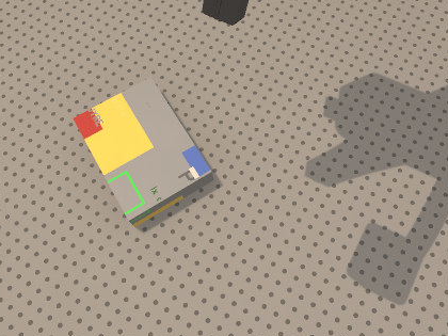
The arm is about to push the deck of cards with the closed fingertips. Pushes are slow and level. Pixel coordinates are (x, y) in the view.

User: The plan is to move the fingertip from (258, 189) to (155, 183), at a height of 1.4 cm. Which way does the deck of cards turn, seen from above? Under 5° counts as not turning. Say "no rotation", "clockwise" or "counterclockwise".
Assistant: clockwise
